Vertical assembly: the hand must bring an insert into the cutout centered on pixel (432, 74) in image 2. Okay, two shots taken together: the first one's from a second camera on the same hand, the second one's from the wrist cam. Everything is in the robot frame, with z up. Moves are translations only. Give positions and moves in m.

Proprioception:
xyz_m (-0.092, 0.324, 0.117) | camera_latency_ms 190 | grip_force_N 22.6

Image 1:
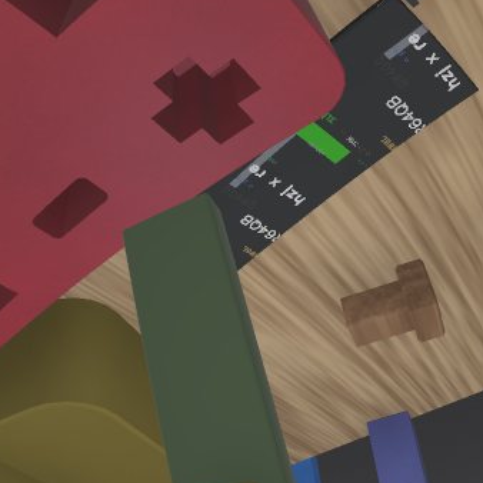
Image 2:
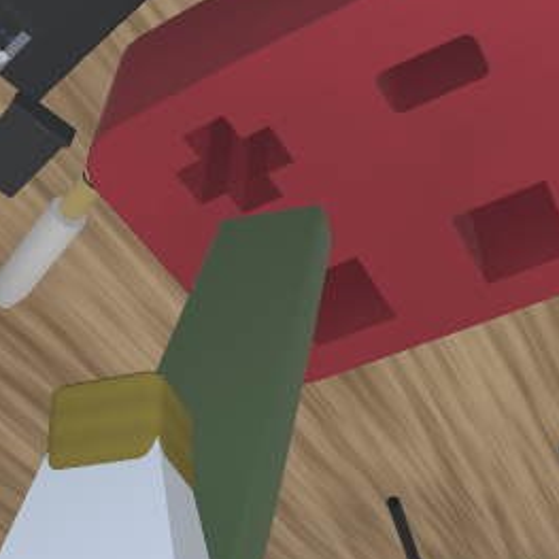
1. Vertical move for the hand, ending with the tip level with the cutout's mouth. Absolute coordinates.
(-0.092, 0.324, 0.091)

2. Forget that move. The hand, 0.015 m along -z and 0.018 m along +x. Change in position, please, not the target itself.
(0.018, 0.000, -0.015)
